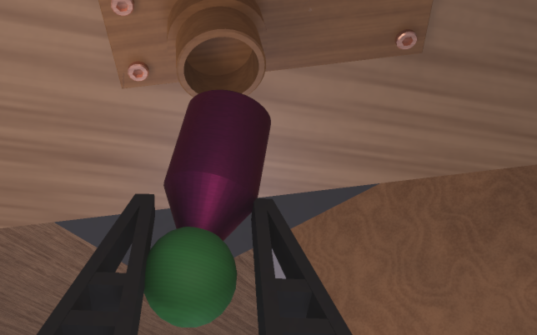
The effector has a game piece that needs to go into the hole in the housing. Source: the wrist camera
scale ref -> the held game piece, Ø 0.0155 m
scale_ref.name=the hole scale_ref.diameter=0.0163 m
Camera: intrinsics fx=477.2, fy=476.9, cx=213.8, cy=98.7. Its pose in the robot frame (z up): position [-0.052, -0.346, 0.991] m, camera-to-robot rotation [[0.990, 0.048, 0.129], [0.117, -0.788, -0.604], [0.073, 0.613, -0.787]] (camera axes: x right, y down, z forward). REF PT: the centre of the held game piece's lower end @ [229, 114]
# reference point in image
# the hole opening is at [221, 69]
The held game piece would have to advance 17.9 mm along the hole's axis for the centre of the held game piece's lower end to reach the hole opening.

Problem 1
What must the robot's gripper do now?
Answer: Tilt the game piece's rear end 18.4 deg to the right and 13.0 deg toward the viewer, pivoting on its leading end. Shift the game piece 2 mm away from the viewer. Then push it straight in.

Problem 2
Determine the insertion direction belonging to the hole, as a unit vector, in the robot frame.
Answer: [0.00, 0.00, -1.00]

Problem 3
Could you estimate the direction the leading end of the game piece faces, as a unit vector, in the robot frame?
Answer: [0.25, 0.29, -0.92]

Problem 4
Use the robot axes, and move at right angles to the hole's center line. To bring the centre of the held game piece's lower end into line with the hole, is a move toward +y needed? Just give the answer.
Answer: no
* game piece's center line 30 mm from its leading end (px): [189, 278]
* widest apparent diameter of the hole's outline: 75 px
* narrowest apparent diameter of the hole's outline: 62 px
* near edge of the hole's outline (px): [216, 37]
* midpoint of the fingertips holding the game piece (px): [203, 206]
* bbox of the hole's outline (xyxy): [183, 36, 258, 99]
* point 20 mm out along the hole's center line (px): [230, 131]
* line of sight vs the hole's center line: 34.7 deg
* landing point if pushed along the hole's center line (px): [221, 61]
